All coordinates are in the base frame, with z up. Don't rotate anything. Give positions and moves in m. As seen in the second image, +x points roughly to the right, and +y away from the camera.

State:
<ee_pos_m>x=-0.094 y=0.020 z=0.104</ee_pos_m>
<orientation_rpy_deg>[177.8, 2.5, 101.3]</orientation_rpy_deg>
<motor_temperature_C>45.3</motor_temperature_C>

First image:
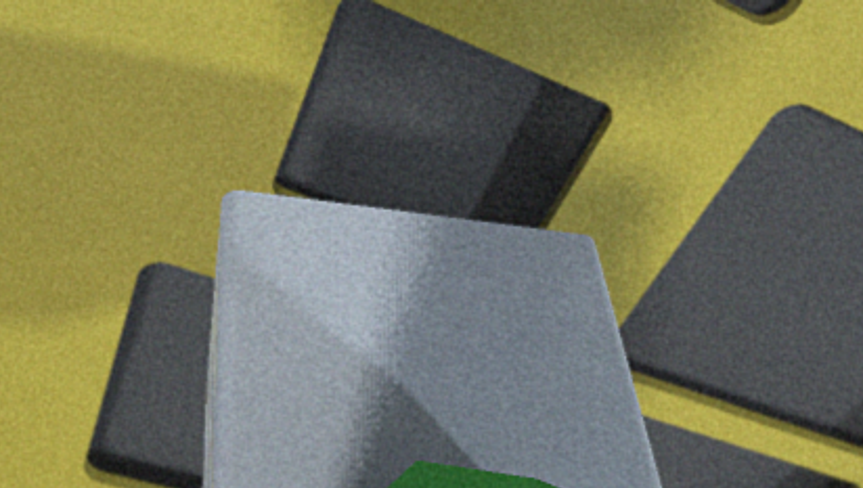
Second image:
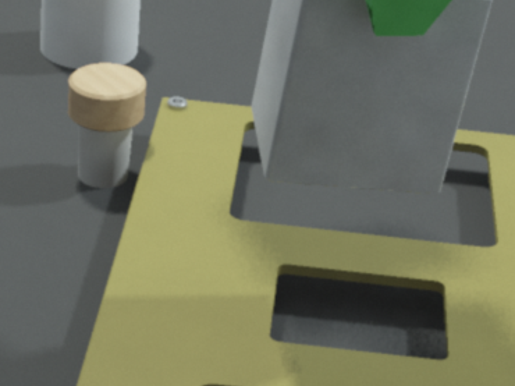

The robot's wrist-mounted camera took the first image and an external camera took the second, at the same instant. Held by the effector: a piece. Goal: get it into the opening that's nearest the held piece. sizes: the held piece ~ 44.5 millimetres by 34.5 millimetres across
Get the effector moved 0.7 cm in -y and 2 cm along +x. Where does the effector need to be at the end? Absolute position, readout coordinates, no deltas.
x=-0.074 y=0.013 z=0.104
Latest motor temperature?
45.3 C
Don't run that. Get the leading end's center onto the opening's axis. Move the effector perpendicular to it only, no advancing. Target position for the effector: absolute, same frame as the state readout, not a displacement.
x=-0.085 y=0.019 z=0.104
